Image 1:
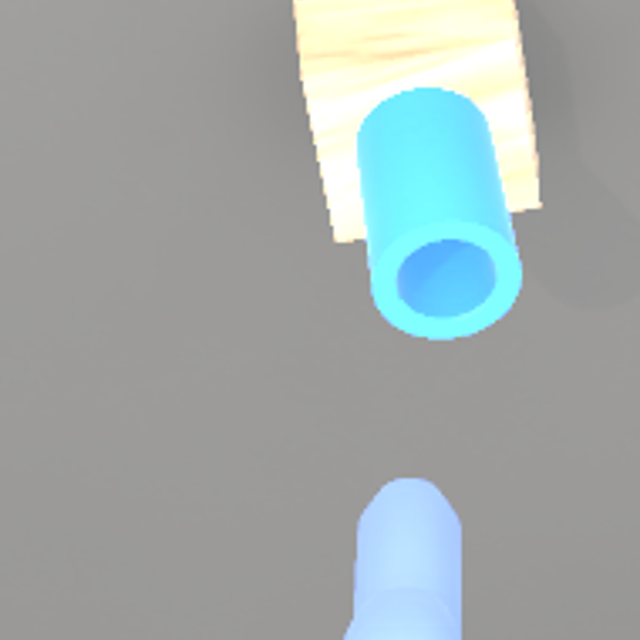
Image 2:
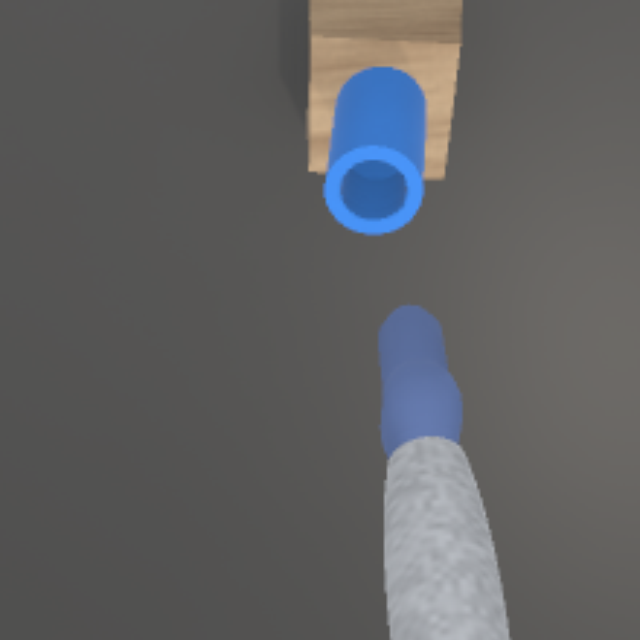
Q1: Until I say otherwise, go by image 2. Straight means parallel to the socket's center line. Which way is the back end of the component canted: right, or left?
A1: It's canted right.

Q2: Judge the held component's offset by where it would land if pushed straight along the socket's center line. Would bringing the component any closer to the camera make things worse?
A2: No

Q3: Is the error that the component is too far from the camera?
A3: Yes

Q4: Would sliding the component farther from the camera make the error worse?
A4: Yes

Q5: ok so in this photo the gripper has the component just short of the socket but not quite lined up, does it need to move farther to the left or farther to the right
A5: farther to the left

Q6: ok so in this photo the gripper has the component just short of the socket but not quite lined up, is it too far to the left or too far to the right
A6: too far to the right

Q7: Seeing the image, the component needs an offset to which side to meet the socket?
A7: The left
